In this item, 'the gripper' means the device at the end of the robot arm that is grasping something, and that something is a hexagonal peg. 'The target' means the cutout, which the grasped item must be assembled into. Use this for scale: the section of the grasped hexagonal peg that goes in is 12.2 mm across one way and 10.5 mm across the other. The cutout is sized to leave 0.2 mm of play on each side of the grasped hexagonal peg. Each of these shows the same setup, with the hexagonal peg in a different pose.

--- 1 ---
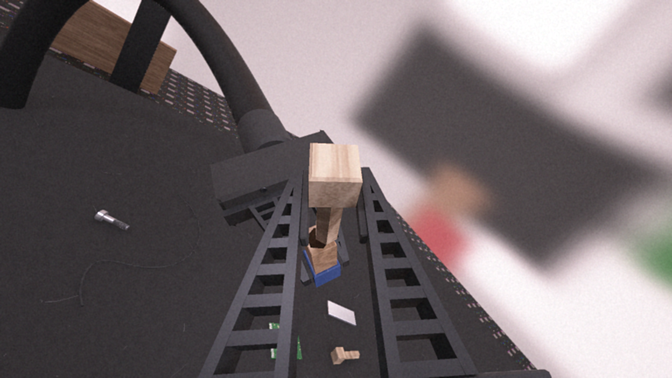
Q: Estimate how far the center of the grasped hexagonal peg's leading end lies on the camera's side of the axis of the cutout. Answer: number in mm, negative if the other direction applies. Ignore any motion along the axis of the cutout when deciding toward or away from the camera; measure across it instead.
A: -2
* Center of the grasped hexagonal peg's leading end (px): [326, 233]
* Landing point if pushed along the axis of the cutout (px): [326, 234]
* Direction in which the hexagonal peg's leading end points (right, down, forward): [-0.11, 0.61, 0.78]

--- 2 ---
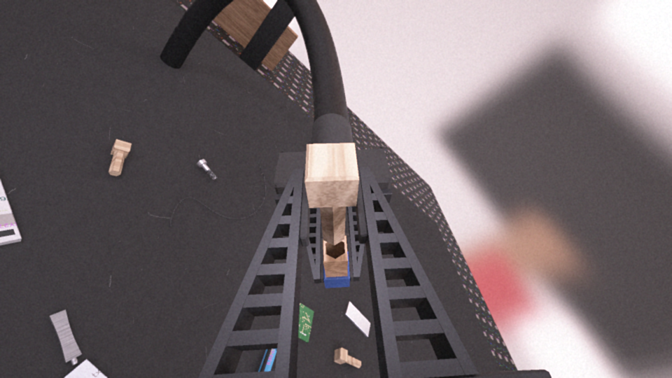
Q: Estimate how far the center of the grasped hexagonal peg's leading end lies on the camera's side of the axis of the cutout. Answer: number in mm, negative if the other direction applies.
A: 0
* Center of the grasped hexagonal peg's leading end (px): [333, 234]
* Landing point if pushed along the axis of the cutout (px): [334, 248]
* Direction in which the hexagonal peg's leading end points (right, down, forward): [-0.02, 0.62, 0.78]

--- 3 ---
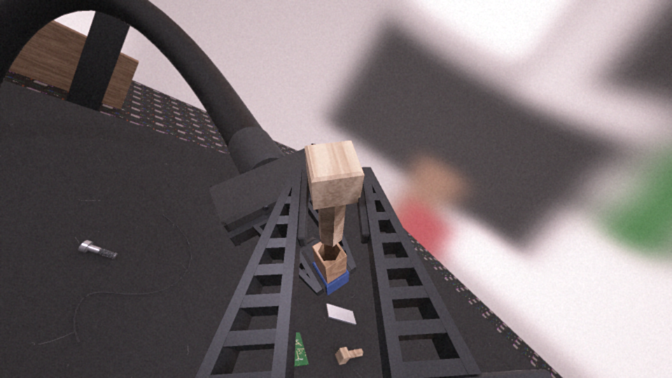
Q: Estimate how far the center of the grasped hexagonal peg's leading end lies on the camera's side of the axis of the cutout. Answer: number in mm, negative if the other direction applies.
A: -2
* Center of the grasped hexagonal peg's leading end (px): [330, 235]
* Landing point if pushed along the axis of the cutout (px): [331, 248]
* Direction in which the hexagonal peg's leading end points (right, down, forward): [-0.06, 0.64, 0.76]
